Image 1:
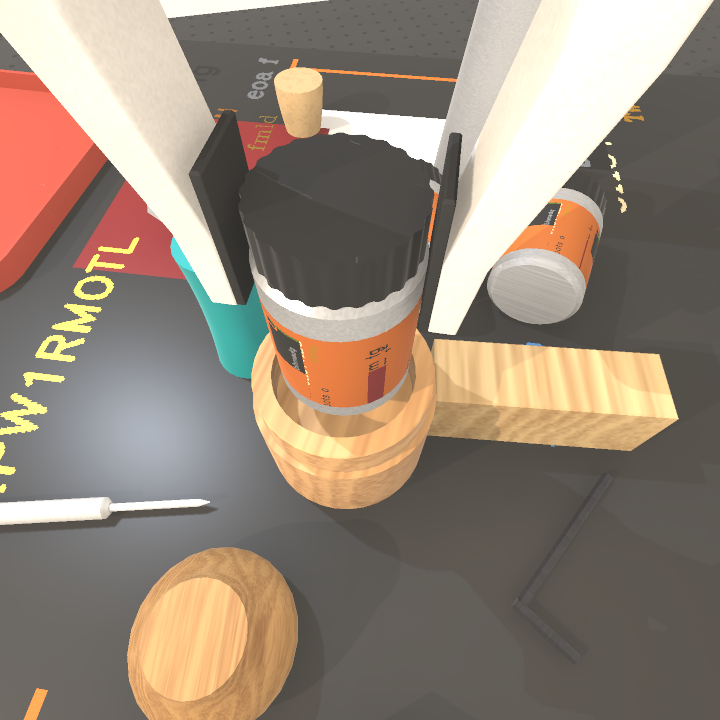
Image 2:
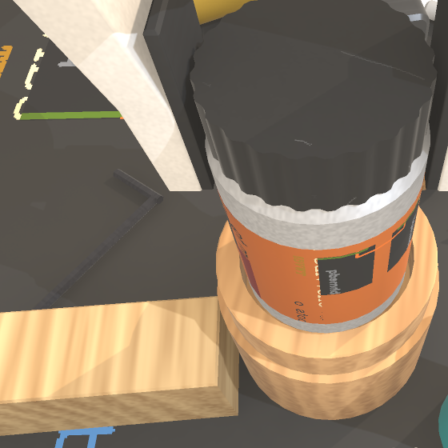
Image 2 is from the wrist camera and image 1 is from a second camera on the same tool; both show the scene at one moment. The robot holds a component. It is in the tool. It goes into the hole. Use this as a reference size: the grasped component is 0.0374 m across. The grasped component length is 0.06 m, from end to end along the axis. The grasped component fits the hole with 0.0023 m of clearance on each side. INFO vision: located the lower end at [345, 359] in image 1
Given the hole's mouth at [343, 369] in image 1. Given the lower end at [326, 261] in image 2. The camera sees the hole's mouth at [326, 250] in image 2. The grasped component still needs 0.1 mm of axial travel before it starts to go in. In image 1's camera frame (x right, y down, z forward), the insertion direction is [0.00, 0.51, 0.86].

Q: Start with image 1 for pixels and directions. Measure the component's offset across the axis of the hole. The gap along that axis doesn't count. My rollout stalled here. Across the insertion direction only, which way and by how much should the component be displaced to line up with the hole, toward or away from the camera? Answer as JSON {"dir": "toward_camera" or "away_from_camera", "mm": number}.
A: {"dir": "toward_camera", "mm": 3}
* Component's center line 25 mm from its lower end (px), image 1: [342, 307]
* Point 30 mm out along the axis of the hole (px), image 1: [339, 305]
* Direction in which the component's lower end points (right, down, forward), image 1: [0.00, 0.51, 0.86]
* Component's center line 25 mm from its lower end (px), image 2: [322, 201]
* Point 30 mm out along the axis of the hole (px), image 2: [322, 173]
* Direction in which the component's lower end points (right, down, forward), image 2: [0.00, 0.51, 0.86]
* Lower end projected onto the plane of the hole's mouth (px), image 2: [326, 262]
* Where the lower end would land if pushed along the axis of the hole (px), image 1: [345, 360]
